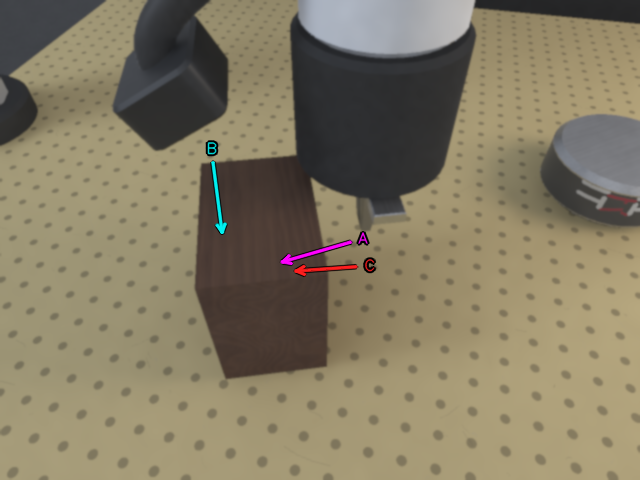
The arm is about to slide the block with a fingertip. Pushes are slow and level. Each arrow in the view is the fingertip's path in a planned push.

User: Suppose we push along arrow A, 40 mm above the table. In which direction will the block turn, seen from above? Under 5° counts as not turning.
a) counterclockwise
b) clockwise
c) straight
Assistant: c
